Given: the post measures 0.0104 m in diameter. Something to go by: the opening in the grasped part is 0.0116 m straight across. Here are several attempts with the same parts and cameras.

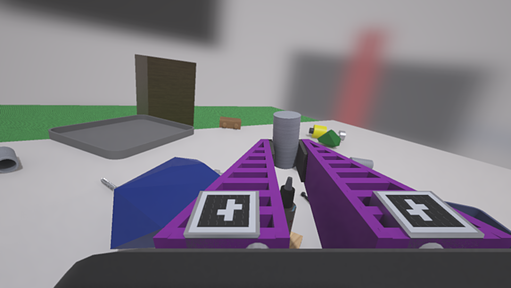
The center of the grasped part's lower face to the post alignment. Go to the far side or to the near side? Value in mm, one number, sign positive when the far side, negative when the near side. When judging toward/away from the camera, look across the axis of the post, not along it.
3.5

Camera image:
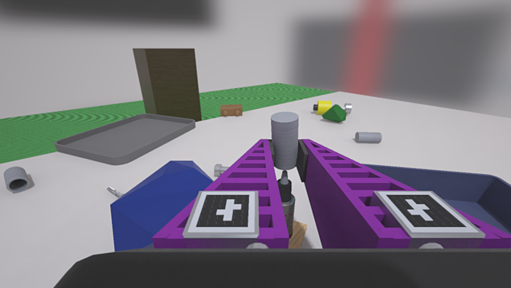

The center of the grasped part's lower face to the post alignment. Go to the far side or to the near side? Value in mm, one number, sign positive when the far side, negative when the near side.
-1.6

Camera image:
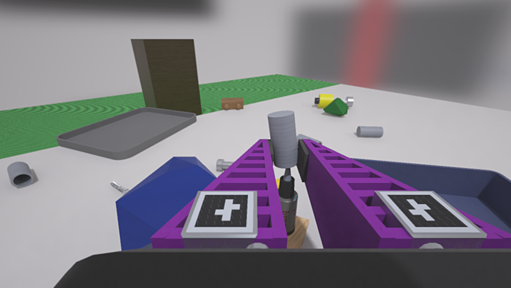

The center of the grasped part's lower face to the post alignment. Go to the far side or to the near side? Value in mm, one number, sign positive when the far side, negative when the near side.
0.9

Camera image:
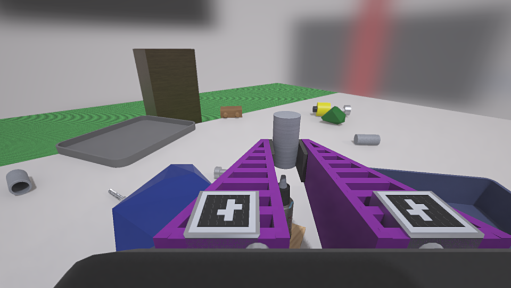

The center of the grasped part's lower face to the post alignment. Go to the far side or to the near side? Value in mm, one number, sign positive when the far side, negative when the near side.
0.0

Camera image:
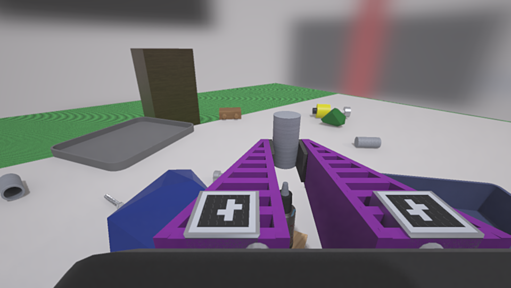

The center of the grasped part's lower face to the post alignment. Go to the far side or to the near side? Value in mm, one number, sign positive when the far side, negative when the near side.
-5.4

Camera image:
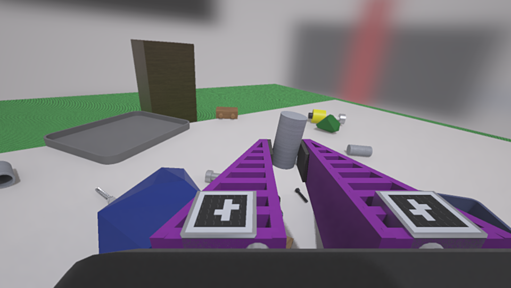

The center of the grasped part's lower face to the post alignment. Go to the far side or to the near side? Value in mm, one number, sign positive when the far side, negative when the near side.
-3.9
